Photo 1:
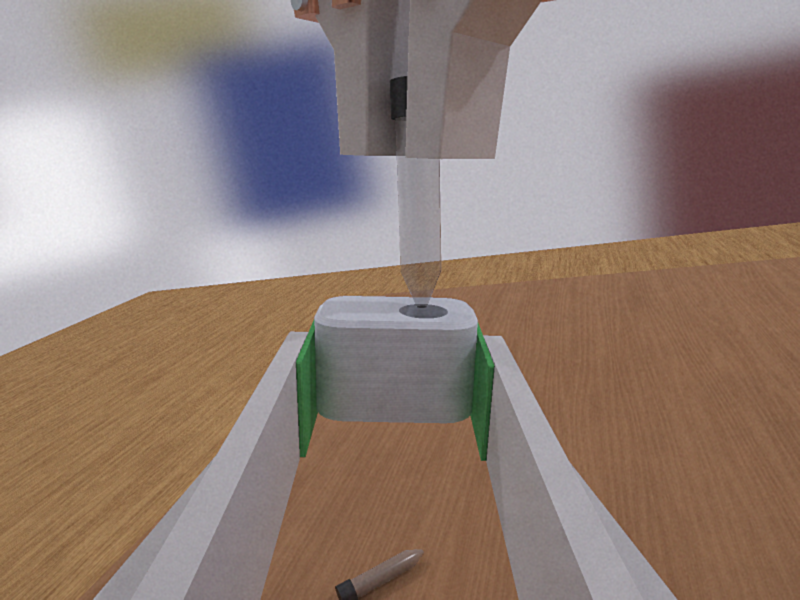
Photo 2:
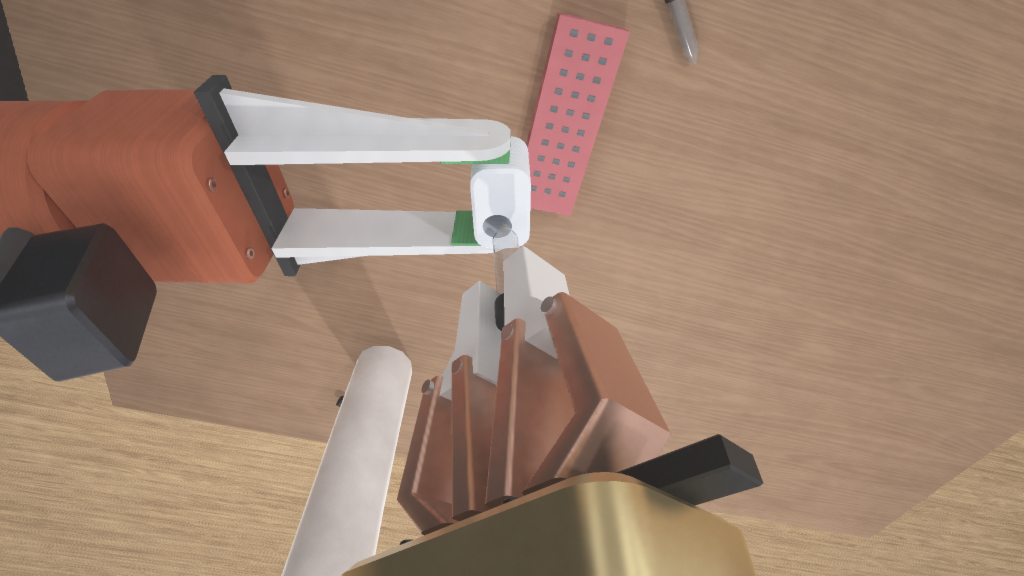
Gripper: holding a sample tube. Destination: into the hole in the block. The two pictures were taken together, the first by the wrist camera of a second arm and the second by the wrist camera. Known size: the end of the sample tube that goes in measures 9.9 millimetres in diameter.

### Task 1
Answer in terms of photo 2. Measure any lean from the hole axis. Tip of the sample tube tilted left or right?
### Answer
Left
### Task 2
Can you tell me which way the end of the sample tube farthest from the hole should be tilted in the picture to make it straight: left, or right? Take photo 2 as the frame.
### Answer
Left
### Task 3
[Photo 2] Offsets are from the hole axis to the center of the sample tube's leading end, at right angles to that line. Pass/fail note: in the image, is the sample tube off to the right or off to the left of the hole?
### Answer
Off to the right
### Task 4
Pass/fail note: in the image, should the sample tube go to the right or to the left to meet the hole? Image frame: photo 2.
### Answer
To the left
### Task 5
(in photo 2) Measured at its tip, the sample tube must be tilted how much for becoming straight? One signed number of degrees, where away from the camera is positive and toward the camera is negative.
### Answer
-3°
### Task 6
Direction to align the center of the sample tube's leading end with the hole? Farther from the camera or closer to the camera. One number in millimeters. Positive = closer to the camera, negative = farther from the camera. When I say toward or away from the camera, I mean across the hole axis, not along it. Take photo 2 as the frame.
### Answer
-0.4
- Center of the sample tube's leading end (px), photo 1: (421, 306)
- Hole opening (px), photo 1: (423, 310)
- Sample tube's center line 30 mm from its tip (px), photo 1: (418, 180)
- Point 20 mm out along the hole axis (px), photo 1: (426, 227)
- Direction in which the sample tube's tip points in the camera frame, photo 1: [0.03, 0.97, 0.22]
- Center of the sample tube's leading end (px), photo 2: (503, 226)
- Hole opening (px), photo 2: (497, 226)
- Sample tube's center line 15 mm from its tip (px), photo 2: (506, 249)
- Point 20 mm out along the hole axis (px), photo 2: (497, 260)
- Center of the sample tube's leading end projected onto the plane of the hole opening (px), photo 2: (503, 225)
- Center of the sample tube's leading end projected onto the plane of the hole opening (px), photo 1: (421, 307)
